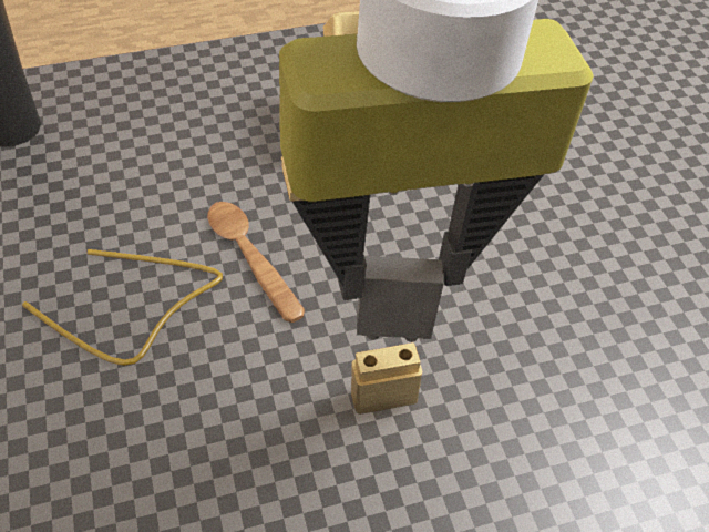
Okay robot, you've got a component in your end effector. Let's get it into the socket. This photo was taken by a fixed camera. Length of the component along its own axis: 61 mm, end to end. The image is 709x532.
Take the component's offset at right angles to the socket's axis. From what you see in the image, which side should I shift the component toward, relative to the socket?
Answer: The left
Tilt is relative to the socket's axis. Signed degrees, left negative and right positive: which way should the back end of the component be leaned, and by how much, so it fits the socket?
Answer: -2°
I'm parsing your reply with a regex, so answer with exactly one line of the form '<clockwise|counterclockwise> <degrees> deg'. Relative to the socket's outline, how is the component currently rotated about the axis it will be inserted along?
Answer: clockwise 14 deg
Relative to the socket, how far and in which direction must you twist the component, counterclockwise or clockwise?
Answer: Twist it 14° counterclockwise.
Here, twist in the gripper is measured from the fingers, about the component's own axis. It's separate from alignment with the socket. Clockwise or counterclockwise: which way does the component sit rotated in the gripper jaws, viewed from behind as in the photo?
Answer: Clockwise
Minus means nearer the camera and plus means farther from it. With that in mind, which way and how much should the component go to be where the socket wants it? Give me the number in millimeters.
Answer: +2.6 mm
